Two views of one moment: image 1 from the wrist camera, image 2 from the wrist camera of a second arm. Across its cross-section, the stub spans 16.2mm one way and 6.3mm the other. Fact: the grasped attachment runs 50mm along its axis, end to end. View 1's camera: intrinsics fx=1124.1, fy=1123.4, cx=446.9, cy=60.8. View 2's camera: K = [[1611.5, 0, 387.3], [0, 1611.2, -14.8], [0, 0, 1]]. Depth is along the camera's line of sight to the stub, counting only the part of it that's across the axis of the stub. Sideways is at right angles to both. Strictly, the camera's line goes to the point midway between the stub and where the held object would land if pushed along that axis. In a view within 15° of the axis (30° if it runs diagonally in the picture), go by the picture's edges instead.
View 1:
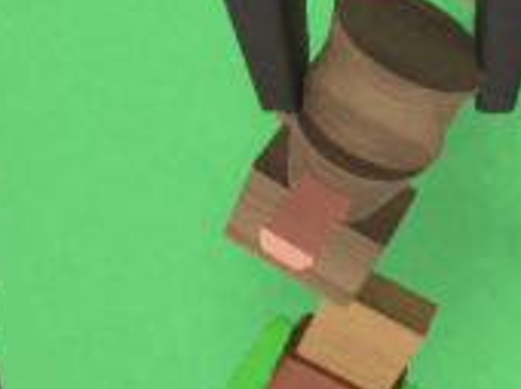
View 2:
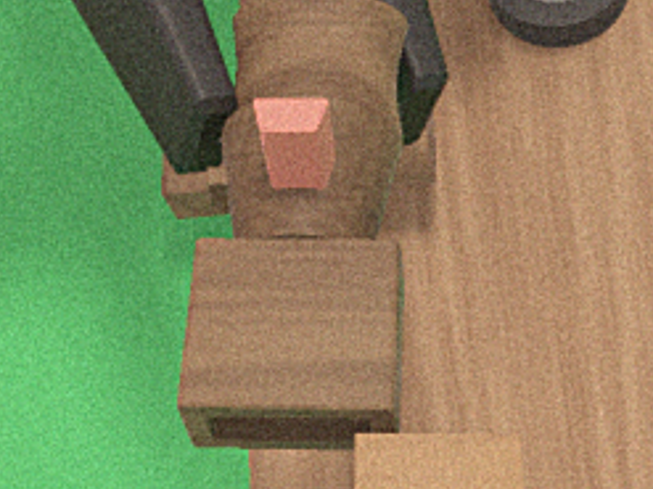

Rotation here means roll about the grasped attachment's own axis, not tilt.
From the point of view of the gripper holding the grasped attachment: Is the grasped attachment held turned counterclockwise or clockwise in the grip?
clockwise

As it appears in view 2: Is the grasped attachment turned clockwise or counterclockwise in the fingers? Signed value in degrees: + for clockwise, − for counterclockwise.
-23

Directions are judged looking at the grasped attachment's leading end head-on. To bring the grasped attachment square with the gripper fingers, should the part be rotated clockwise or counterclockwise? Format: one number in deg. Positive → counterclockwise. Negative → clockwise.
-23

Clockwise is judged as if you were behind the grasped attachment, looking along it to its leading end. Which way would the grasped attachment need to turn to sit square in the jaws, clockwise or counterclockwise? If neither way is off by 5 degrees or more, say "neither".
counterclockwise

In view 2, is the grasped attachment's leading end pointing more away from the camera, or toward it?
toward
